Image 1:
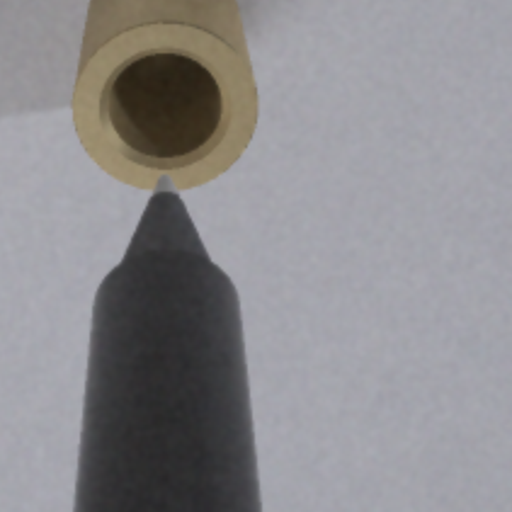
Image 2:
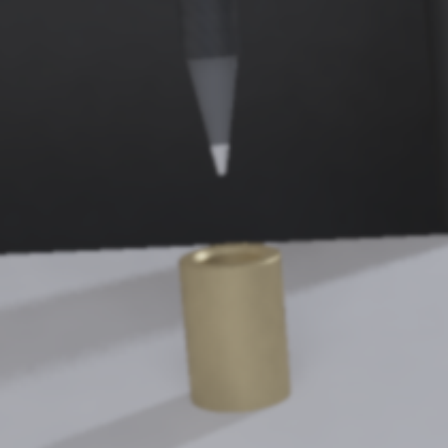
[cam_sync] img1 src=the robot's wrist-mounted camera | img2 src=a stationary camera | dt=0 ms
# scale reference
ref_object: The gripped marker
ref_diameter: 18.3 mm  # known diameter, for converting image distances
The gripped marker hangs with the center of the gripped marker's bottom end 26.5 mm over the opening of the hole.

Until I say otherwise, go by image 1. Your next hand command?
It's lined up and straight, so slide it straight in.
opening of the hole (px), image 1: x=165, y=110
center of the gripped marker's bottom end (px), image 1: x=165, y=179
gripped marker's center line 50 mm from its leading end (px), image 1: x=167, y=378
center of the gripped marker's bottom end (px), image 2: x=222, y=173
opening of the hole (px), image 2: x=229, y=255
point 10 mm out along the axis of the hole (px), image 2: x=227, y=224
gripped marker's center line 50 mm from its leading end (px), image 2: x=208, y=11
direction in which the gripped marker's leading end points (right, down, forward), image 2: [0.08, 0.98, 0.20]
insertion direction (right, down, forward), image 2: [0.08, 0.98, 0.20]
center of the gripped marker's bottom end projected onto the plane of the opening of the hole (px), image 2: x=228, y=255
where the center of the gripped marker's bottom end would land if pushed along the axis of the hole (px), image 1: x=163, y=110
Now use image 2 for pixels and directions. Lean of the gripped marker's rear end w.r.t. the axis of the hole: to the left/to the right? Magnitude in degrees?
0°
